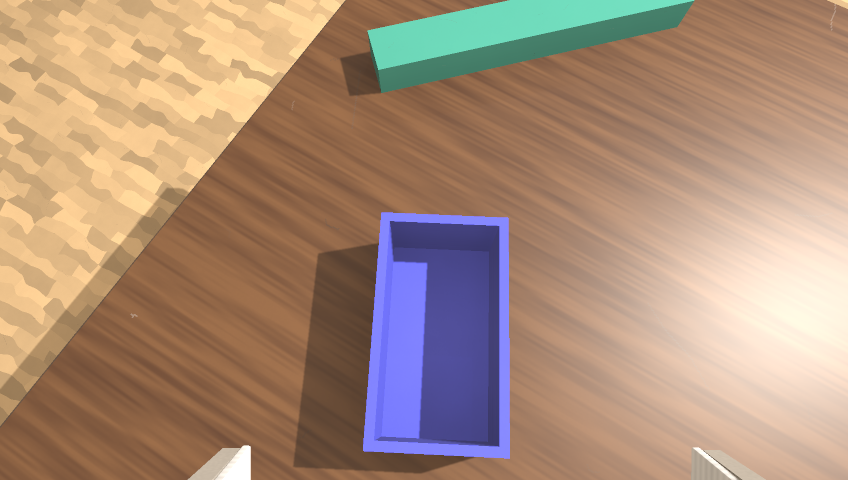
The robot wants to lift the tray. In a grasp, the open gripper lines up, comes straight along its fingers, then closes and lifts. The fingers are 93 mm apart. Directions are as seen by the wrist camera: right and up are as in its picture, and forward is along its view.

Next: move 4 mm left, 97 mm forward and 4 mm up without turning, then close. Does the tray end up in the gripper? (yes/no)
no
